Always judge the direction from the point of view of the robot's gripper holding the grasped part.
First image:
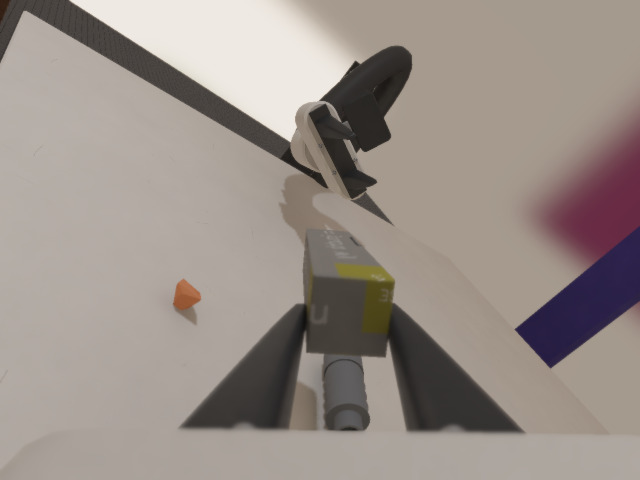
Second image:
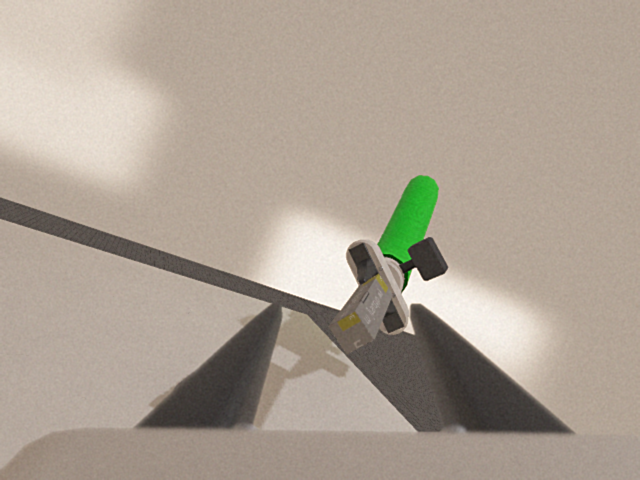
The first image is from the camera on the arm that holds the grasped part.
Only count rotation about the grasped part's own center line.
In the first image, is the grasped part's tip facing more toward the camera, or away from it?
away
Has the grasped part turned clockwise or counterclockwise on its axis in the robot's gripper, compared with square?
clockwise
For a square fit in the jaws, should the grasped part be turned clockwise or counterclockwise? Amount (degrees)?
counterclockwise, 7°
